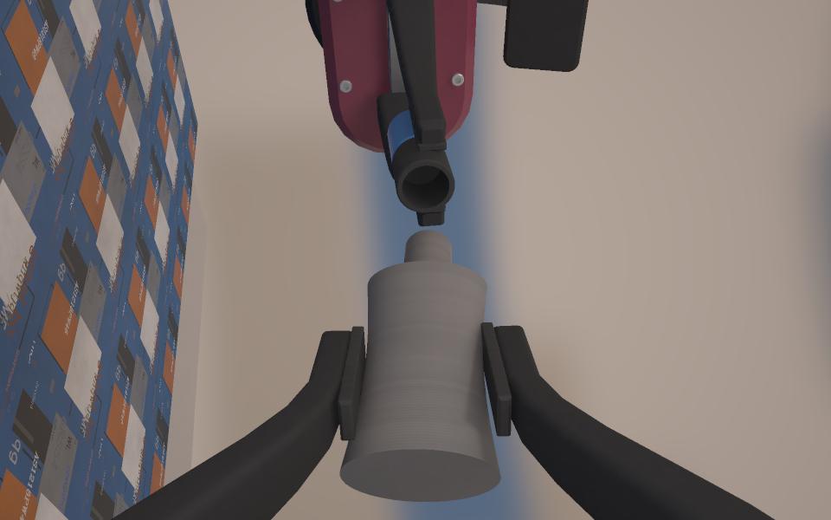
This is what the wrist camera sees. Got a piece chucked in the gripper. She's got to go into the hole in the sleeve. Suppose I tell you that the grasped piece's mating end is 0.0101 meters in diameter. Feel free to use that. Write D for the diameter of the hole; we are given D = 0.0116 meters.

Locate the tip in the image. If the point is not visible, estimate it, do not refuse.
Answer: (428, 247)

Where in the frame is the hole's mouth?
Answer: (425, 187)

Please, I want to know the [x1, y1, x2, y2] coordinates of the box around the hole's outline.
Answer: [402, 165, 449, 208]

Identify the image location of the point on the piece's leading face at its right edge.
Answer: (450, 244)

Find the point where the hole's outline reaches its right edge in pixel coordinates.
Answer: (448, 182)

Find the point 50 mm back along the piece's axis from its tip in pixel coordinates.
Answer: (421, 443)

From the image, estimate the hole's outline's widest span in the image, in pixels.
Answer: 48 px

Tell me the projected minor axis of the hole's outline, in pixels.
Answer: 42 px

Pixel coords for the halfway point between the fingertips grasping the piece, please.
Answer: (422, 340)

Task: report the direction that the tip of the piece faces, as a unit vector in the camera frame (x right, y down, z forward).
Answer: [0.04, -0.63, 0.78]

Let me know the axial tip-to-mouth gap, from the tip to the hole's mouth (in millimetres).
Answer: 20 mm

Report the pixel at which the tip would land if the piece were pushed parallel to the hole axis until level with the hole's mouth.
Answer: (418, 202)

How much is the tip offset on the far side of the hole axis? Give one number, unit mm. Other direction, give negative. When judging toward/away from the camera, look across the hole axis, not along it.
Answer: 4

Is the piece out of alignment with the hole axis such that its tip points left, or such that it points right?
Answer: Right

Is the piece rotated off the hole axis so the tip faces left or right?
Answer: Right

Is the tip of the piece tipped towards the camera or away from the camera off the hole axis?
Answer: Towards
